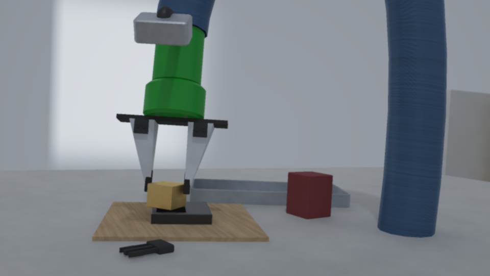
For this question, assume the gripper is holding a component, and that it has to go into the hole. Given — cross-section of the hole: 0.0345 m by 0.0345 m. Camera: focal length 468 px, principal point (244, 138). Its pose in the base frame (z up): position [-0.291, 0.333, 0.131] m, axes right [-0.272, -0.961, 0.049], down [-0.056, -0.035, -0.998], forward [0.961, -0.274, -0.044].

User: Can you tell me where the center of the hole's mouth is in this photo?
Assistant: (171, 209)
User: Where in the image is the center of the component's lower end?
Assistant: (166, 206)
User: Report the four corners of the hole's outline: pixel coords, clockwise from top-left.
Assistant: (156, 206), (185, 206), (186, 212), (156, 212)
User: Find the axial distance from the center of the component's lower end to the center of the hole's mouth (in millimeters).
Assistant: 3
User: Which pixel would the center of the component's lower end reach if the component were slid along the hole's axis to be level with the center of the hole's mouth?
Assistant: (166, 208)
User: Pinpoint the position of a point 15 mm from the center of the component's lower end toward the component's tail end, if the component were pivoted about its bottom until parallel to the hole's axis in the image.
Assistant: (167, 193)
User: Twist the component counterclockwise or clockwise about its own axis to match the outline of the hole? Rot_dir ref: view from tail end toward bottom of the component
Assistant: Counterclockwise
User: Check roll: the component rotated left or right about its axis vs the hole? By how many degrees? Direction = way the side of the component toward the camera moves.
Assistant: 32.8 degrees left
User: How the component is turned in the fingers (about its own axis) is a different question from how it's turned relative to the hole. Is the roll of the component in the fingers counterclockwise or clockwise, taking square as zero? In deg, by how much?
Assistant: 24.1 degrees clockwise
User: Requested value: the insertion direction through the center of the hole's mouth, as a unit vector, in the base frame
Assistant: [0.00, 0.00, -1.00]
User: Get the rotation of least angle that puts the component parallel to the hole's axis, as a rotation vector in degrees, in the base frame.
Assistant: [-1, 0, 0]
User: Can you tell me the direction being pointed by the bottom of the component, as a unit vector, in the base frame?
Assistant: [0.00, 0.01, -1.00]
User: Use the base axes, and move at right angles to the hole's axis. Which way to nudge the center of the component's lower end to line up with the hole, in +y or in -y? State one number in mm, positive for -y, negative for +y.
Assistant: 5
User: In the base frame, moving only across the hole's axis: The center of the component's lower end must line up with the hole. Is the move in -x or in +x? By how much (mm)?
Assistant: Hard to tell from this view: somewhere between 10 mm -x and 12 mm +x. A closer look or another angle would help.
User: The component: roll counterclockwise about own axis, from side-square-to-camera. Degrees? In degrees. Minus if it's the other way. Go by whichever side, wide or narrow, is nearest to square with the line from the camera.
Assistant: -32.2
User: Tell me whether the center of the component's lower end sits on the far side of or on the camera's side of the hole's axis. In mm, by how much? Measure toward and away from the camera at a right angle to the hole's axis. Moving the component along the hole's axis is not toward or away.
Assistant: Hard to tell from this view: probably between 15 mm to the camera's side and 10 mm to the far side. I'd look again from closer, or from another side.
